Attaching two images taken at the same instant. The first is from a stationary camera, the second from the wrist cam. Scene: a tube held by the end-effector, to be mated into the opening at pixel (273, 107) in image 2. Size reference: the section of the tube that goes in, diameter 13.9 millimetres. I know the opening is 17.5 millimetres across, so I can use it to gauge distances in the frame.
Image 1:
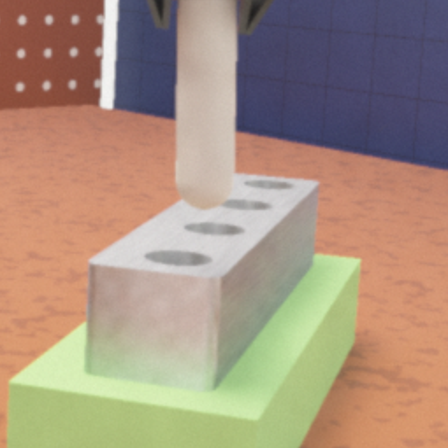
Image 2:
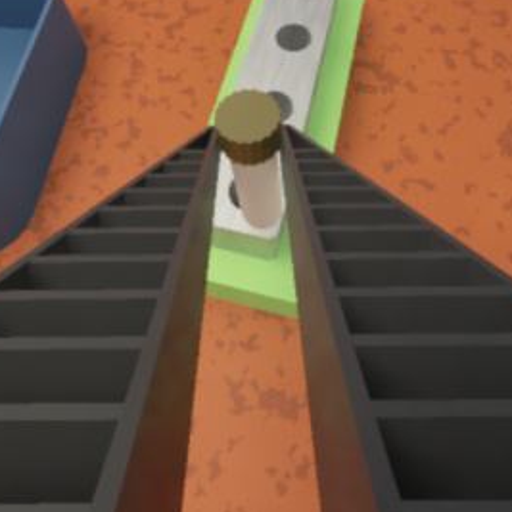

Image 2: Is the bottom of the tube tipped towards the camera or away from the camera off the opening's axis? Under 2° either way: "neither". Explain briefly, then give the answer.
Bottom at [263, 217]
50 mm back along its center line: [250, 139]
If it were straight, that would be at [258, 149]
The difference has a component of 10.5 px away from the camera
At about 3.21 px/mm, that's 10.5 / 3.21 = 3.3 mm
Its top leans asin(3.3 / 50) = 4° that way, so its bottom points towards the camera
=> Towards

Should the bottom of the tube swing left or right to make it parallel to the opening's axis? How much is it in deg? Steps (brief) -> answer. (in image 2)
Bottom at [263, 217]
50 mm back along its center line: [250, 139]
If it were straight, that would be at [258, 149]
The difference has a component of 7.4 px left
At about 3.67 px/mm, that's 7.4 / 3.67 = 2.0 mm
Its top leans asin(2.0 / 50) = 2° that way, so its bottom points right
=> Left, 2°

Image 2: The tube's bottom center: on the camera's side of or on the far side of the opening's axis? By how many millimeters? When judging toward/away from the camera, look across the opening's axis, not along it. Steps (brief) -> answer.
Image 2: bottom at [263, 217], opening at [273, 107]
Image 1: bottom at [204, 208], opening at [214, 228]
Let g be the gap along the axis, d the offset away from image 2's camera, and s the offset to the right in image 2
s ≈ -5.6 mm
In image 2 it looks -38.7 mm out along the axis: 0.54 g + 0.84 d + 0.02 s = -38.7
In image 1 it looks 4.7 mm out along the axis: 0.98 g + 0.2 d + 0.01 s = 4.7
Solving: g = 16.4 mm, d = -56.5 mm
=> Camera's side, 56.5 mm

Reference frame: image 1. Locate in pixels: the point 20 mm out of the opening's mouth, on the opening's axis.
[218, 159]

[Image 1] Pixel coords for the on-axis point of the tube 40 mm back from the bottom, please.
[206, 43]

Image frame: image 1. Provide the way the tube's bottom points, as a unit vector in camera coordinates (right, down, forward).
[0.00, 0.99, 0.10]

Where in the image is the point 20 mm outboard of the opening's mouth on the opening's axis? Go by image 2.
[273, 80]

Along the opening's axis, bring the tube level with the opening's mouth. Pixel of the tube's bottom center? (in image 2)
[264, 233]

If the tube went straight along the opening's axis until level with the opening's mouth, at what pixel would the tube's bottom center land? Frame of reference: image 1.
[200, 275]

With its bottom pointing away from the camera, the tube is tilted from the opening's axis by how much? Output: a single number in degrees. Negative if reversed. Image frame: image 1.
-4

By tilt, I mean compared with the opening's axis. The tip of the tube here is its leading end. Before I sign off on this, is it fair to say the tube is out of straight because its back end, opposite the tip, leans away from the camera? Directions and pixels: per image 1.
Yes
